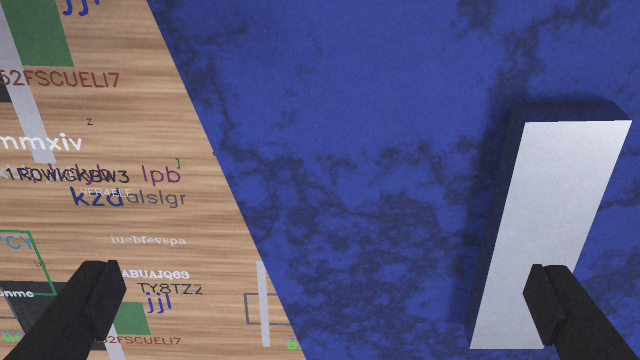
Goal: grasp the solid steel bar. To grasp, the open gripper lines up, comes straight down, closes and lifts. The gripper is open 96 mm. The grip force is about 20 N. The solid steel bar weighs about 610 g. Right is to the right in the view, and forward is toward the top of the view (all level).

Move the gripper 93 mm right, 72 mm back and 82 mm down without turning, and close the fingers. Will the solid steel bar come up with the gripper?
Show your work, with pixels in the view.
Open fingertips: (424, 250) and (637, 252)
Their height above the table: 11 mm
Way in: clear.
The fingers overlap it by 4 mm from their tips.
Width at the pads: 38 mm
Once gripped, the pads press on it head-on.
Weight: about 610 g
Center of mass: (530, 244), 1 mm horizontally from the middle of where it's gripped
The pads can hold that.
Answer: Yes
